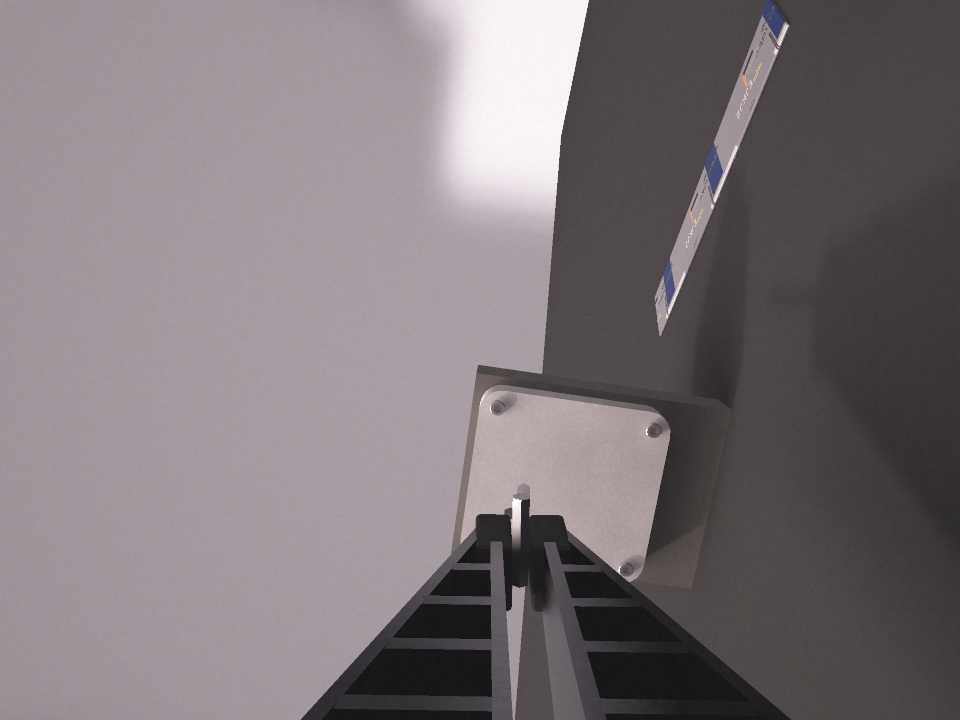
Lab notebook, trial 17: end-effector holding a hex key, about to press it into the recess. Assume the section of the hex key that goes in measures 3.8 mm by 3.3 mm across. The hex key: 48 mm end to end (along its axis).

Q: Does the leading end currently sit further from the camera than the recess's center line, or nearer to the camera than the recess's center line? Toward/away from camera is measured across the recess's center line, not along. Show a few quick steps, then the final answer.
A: Leading end at (523, 489), recess at (510, 513)
Gap along the axis ≈ 25.3 mm
Pushed straight in, it lands at (521, 457)
Its miss has a component of 55.5 px nearer to the camera
Scale that way ≈ 3.05 px/mm
Offset = 55.5 / 3.05 = 18.2 mm
So: nearer

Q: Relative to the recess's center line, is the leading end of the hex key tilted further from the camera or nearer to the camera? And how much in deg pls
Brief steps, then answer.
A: Leading end at (523, 489)
30 mm back along its center line: (521, 538)
If it were straight, that would be at (527, 541)
The difference has a component of 3.1 px nearer to the camera
At about 4.19 px/mm, that's 3.1 / 4.19 = 0.7 mm
Its tail end leans asin(0.7 / 30) = 1° that way, so its leading end points further from the camera
So: further, 1 deg

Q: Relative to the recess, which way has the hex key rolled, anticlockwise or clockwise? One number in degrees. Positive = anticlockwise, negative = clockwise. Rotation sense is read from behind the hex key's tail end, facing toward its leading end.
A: 7

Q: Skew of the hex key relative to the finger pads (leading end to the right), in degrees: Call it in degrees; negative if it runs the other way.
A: 4

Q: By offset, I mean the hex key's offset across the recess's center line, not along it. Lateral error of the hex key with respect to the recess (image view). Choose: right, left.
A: Right

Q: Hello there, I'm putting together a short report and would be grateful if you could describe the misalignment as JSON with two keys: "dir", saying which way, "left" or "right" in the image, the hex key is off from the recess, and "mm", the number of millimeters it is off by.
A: {"dir": "right", "mm": 4.2}
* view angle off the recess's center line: 24 deg
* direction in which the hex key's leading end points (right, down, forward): [0.08, -0.16, 0.98]
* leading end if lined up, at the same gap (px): (511, 552)
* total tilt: 3 deg
